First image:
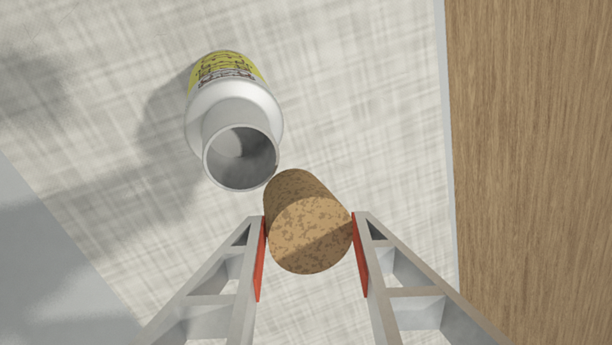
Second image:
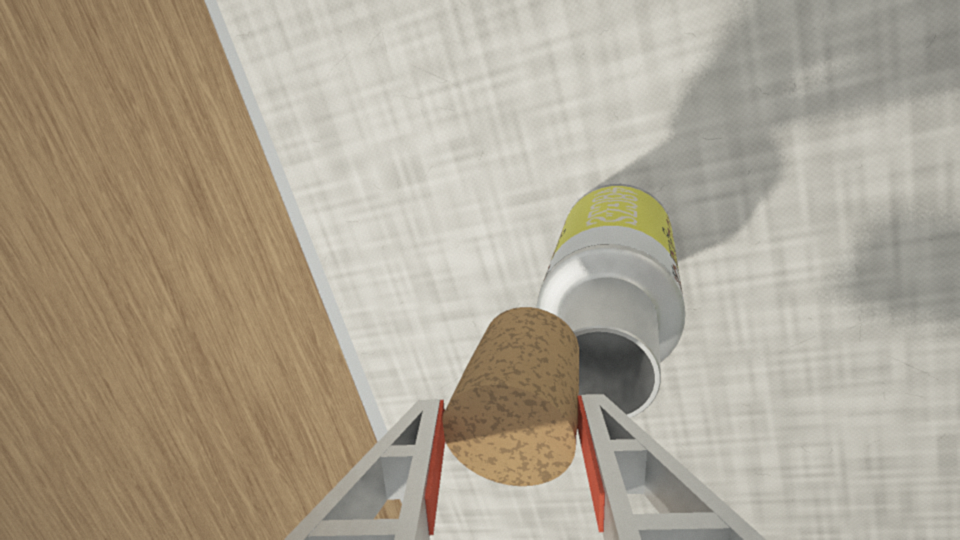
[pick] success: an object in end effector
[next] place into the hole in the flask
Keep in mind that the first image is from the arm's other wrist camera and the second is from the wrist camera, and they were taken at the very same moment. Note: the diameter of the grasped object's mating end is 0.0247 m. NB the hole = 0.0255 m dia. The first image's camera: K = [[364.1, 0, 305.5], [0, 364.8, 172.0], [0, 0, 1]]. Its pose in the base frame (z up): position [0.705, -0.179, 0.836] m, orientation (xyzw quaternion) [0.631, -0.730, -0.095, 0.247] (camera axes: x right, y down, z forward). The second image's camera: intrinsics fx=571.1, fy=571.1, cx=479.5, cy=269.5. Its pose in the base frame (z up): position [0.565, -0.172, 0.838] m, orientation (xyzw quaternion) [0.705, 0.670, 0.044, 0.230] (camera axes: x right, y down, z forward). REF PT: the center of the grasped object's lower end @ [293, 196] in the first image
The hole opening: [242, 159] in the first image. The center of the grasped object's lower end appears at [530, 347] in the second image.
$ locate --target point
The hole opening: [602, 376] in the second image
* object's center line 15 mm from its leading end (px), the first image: [301, 215]
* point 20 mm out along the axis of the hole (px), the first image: [247, 185]
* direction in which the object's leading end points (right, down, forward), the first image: [-0.23, -0.35, 0.91]
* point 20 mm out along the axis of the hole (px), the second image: [597, 425]
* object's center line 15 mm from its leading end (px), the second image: [519, 389]
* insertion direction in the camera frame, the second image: [0.25, -0.38, 0.89]
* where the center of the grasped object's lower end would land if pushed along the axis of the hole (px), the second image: [537, 326]
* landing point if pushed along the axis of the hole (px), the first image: [287, 183]

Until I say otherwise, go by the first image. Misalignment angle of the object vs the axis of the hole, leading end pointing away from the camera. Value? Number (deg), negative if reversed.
6

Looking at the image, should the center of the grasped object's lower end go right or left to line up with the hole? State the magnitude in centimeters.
1.36 cm left

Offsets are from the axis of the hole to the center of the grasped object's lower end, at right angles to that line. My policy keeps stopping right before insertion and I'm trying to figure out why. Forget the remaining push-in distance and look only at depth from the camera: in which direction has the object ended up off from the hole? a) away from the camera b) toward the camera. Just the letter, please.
a

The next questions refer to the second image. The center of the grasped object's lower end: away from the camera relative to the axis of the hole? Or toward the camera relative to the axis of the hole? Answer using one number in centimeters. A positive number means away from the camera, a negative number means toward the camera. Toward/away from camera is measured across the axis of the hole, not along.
-1.01

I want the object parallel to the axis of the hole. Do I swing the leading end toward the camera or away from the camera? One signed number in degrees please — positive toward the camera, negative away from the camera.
-6
